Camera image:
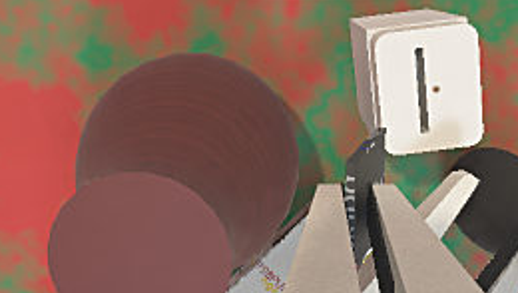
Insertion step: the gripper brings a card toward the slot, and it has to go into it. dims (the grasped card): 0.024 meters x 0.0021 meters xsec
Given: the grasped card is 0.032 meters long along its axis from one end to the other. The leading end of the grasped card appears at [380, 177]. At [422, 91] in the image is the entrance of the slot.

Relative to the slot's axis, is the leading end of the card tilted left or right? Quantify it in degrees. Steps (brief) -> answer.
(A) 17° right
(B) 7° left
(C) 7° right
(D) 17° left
Leading end at [380, 177]
30 mm back along its center line: [351, 218]
If it were straight, that would be at [398, 216]
The difference has a component of 45.5 px left
At about 5.07 px/mm, that's 45.5 / 5.07 = 9.0 mm
Its tail end leans asin(9.0 / 30) = 17° that way, so its leading end points right
Answer: A

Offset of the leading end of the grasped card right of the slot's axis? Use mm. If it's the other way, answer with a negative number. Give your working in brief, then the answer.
Leading end at [380, 177], slot at [422, 91]
Gap along the axis ≈ 42.1 mm
Pushed straight in, it lands at [363, 140]
Its miss has a component of 57.2 px left
Scale that way ≈ 3.47 px/mm
Offset = 57.2 / 3.47 = 16.5 mm
Answer: -16.5

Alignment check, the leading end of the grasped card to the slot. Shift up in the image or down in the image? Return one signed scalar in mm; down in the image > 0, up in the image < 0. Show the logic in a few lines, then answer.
Leading end at [380, 177], slot at [422, 91]
Gap along the axis ≈ 42.1 mm
Pushed straight in, it lands at [363, 140]
Its miss has a component of 48.7 px down in the image
Scale that way ≈ 3.45 px/mm
Offset = 48.7 / 3.45 = 14.1 mm
Answer: -14.1

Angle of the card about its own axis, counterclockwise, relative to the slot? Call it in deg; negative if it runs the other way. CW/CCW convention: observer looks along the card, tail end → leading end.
-7
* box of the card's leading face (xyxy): [374, 127, 386, 225]
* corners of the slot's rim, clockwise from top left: [414, 48], [423, 47], [429, 132], [420, 133]
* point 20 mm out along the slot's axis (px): [435, 102]
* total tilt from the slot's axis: 17°
